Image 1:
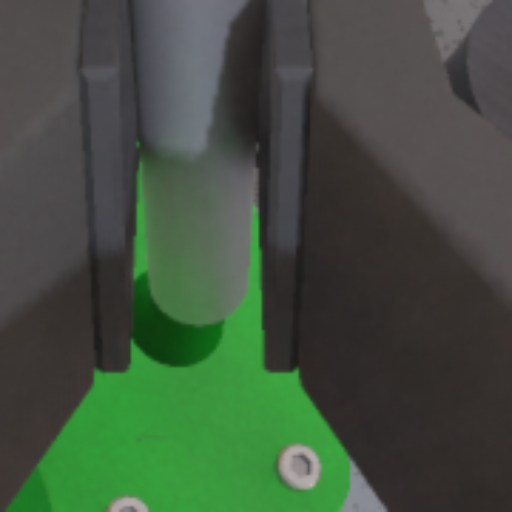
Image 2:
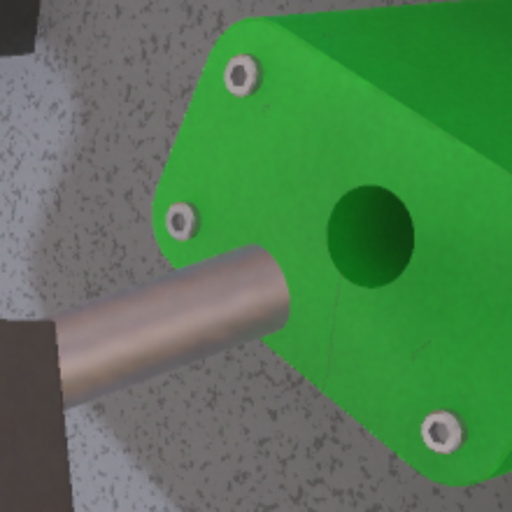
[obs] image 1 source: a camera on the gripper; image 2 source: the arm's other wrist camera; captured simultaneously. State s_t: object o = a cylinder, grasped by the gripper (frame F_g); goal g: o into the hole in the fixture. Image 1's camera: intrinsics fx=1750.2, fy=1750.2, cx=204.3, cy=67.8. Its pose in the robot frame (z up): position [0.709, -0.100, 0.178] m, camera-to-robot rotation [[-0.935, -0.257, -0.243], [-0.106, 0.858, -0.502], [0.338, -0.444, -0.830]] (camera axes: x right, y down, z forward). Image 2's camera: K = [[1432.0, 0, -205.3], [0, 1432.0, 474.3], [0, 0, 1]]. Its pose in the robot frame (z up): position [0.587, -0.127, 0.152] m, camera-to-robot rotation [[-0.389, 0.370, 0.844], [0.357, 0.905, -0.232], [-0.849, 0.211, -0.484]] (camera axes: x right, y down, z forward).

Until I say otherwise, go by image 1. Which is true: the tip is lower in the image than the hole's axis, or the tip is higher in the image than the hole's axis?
lower

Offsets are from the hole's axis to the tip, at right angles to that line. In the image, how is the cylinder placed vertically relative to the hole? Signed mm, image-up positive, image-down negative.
-1.6 mm

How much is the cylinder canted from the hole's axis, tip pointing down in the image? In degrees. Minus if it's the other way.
1

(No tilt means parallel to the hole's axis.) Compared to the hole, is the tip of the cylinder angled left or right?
Right.

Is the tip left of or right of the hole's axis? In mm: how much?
2.4 mm left

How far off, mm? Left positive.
2.4 mm

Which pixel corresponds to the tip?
(198, 277)

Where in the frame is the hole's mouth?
(174, 315)

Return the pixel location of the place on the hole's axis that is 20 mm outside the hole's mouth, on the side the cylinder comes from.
(257, 231)

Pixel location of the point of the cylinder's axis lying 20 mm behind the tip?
(198, 168)

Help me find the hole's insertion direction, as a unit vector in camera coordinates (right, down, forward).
[-0.34, 0.44, 0.83]

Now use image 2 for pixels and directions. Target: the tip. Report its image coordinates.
(261, 288)

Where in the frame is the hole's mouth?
(369, 236)

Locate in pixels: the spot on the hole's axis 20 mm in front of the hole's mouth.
(212, 268)

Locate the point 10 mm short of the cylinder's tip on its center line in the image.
(160, 325)

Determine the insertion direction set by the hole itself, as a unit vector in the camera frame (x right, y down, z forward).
[0.85, -0.21, 0.48]

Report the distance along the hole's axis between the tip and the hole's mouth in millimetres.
13.1 mm

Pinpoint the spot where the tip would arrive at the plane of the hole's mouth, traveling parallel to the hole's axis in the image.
(361, 266)

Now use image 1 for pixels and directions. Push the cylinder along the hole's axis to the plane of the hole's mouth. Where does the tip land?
(148, 330)

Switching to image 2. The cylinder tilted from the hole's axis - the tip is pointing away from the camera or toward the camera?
toward

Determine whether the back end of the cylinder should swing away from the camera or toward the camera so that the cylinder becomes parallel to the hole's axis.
toward

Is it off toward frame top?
No
